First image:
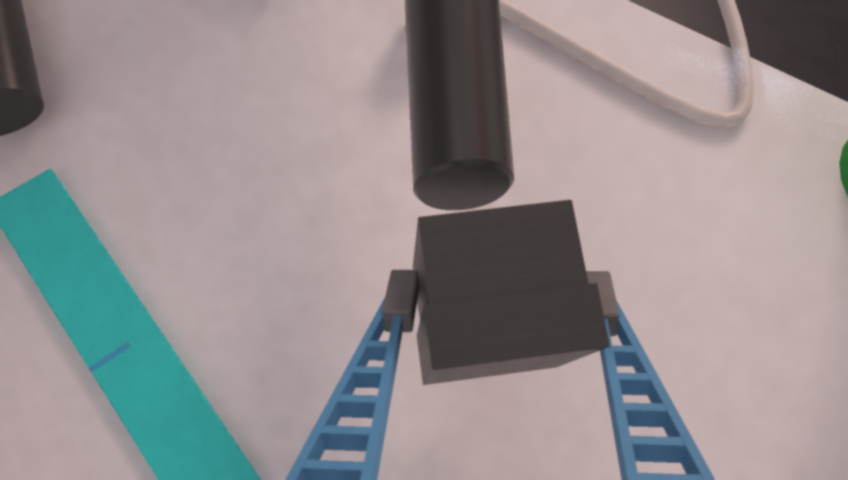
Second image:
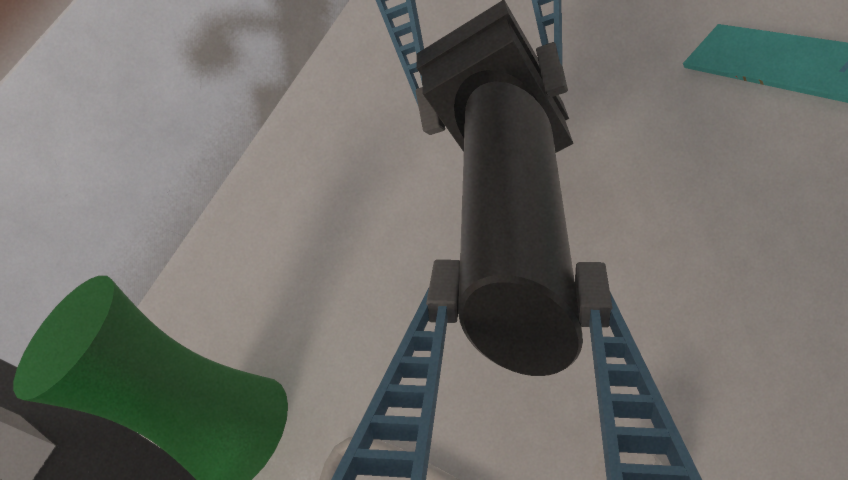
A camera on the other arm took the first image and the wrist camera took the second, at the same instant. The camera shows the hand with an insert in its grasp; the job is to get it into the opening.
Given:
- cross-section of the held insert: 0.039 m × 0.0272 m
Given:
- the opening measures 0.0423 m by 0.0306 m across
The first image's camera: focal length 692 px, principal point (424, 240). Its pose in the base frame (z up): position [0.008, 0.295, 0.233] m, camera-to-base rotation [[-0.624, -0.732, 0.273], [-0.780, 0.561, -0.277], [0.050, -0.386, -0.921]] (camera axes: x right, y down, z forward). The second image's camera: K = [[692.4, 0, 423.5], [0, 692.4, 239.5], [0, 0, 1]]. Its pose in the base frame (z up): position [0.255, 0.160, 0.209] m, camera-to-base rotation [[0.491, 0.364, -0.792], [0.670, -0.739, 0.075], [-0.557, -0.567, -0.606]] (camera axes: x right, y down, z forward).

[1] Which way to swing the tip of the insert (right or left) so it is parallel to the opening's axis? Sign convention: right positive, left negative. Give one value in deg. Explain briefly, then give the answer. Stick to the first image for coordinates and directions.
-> Tip at (463, 190)
50 mm back along its center line: (452, 26)
If it were straight, that would be at (438, 27)
The difference has a component of 14.6 px right
At about 3.48 px/mm, that's 14.6 / 3.48 = 4.2 mm
Its rear end leans asin(4.2 / 50) = 5° that way, so its tip points left
=> 5
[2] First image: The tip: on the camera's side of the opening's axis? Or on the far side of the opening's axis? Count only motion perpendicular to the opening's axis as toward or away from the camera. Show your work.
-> The first image: tip at (463, 190), opening at (482, 235)
The second image: tip at (509, 126), opening at (500, 119)
Let g be the gap along the axis, d the offset away from the first image's camera, and s the offset to the right in the first image
s ≈ -3.2 mm
In the first image it looks 12.9 mm out along the axis: 0.97 g - 0.25 d = 12.9
In the second image it looks 2.9 mm out along the axis: 0.48 g + 0.86 d + 0.15 s = 2.9
Solving: g = 12.5 mm, d = -3.1 mm
=> camera's side
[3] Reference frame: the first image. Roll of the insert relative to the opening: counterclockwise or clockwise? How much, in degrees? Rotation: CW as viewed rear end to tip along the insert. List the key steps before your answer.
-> Across its tip, its midline runs from (418, 191) to (508, 189)
Matched to the opening, that would run from (418, 191) to (508, 188)
So it's rolled about 2° counterclockwise
=> 2 degrees counterclockwise
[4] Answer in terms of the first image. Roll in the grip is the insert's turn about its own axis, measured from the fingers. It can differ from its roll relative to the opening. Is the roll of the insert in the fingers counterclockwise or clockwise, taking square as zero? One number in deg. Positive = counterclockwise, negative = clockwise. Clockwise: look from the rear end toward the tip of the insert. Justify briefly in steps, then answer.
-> Across its tip, its midline runs from (418, 191) to (508, 189)
Square in the fingers, that would run from (422, 198) to (506, 181)
So it's rolled about 30° counterclockwise
=> 30
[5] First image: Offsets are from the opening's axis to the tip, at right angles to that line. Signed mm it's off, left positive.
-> 3.2 mm
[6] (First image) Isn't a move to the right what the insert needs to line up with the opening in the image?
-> Yes
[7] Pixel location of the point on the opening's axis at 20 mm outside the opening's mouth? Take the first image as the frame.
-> (471, 166)
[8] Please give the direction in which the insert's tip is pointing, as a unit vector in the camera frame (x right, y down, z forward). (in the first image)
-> [0.05, 0.96, -0.26]
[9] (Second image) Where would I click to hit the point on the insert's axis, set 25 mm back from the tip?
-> (511, 166)
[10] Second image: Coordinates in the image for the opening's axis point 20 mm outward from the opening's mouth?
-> (505, 147)
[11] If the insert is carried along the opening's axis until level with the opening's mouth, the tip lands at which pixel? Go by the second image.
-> (505, 109)
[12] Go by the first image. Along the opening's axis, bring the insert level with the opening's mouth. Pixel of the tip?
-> (470, 234)
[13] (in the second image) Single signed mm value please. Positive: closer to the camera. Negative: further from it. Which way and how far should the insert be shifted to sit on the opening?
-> -3.6
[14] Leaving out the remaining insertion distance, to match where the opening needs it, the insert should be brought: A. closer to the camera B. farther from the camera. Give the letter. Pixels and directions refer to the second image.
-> B
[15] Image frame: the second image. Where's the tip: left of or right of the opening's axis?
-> right
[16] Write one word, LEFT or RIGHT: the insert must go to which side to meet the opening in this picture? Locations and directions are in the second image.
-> LEFT
